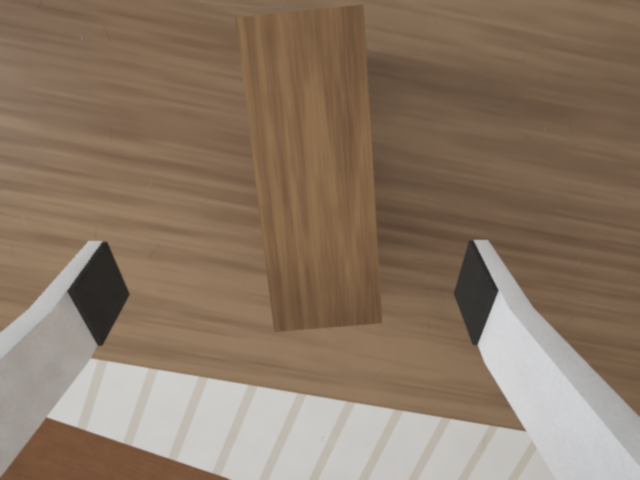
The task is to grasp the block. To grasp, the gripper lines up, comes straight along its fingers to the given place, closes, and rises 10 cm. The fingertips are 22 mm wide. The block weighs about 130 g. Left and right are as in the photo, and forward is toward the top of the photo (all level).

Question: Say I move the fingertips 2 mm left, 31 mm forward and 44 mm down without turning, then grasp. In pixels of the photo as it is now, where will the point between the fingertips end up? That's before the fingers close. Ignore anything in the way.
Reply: (292, 163)

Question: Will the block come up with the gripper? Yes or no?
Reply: Yes
